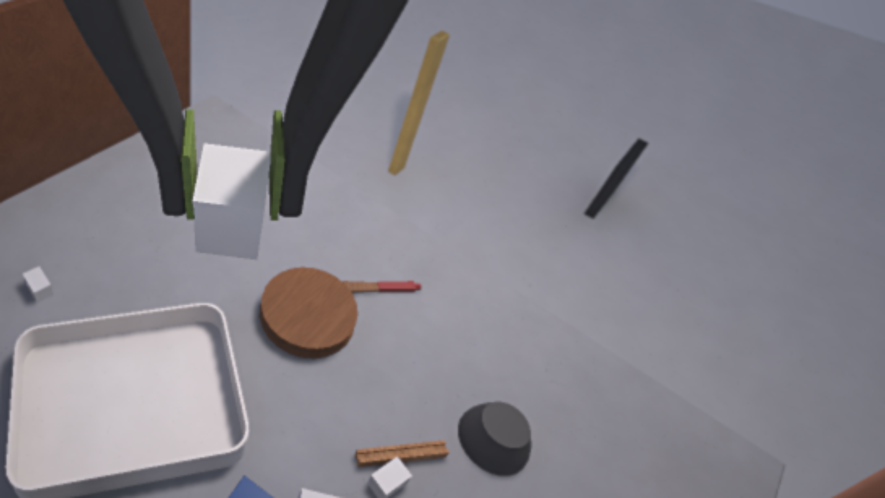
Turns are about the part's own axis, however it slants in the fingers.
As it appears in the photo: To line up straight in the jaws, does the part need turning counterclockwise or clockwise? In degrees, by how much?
Counterclockwise, 7.0°
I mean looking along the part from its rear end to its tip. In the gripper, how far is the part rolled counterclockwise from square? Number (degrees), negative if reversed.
-7.0
